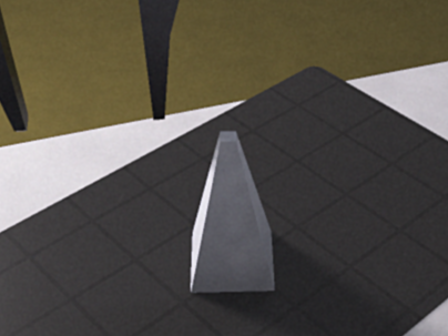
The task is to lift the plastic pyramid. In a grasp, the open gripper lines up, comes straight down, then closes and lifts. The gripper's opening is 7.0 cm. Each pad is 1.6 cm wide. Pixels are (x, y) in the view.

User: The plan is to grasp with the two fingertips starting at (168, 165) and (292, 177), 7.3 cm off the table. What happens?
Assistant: It's held firmly, and lifts cleanly.
